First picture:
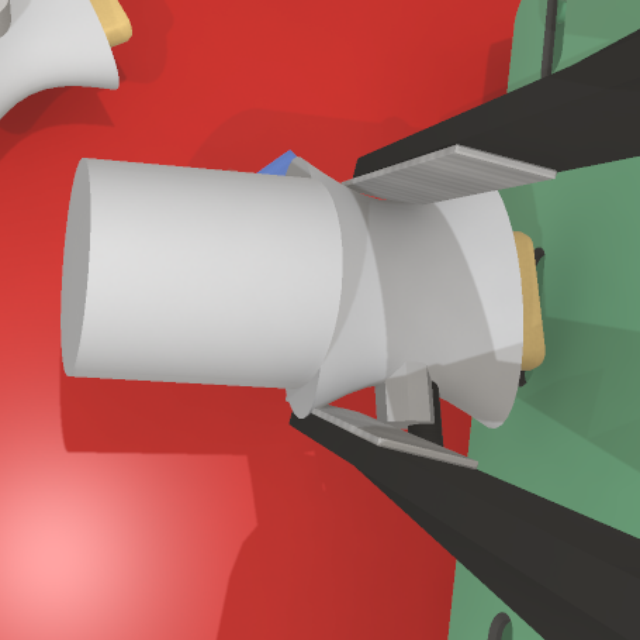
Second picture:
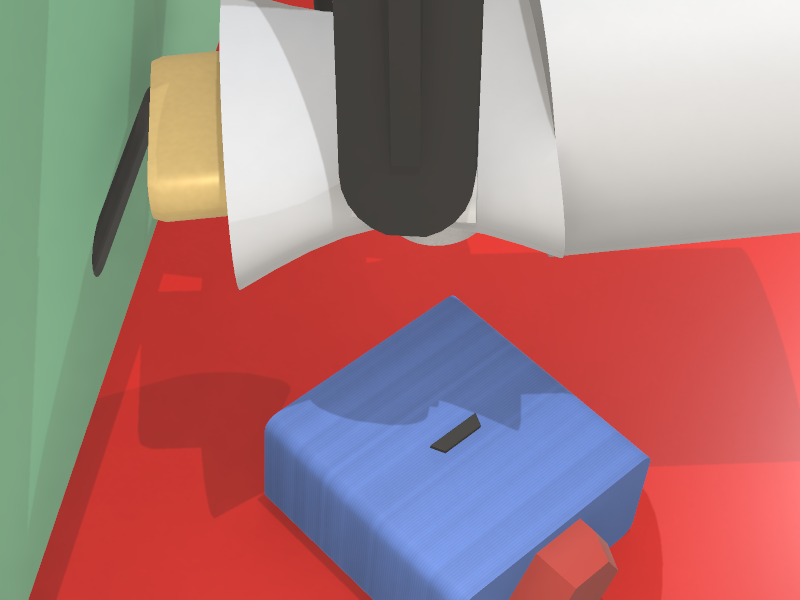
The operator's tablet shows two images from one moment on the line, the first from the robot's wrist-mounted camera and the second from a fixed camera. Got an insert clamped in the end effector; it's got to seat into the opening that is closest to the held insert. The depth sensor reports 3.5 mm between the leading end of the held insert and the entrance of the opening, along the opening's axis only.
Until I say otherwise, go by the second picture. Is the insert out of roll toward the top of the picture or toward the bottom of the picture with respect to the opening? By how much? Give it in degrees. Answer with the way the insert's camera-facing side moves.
up, 3 deg

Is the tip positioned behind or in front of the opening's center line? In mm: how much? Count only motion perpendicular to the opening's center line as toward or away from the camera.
in front, 4.5 mm

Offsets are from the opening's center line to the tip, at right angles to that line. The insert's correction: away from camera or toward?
Away from the camera.

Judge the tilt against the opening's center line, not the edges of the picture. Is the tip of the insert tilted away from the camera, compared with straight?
No

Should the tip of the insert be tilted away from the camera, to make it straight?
Yes

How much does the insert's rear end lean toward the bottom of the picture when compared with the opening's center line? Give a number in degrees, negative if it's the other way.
-14

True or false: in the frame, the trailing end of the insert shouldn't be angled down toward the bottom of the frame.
False

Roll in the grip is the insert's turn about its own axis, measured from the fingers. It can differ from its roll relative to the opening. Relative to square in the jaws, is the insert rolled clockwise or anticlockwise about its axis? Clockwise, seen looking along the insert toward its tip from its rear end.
anticlockwise
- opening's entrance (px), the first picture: [528, 315]
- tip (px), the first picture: [528, 300]
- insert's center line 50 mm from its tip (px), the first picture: [259, 281]
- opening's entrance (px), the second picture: [124, 178]
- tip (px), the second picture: [153, 137]
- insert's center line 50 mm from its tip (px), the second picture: [595, 94]
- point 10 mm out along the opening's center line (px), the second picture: [209, 191]
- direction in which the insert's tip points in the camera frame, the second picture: [-1.00, 0.10, -0.01]
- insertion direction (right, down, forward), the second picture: [-0.99, -0.15, 0.05]
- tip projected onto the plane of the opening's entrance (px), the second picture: [122, 132]
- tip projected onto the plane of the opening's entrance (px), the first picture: [548, 305]

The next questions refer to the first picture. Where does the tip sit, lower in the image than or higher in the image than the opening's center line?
higher

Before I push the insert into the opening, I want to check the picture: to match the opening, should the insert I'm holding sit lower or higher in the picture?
lower
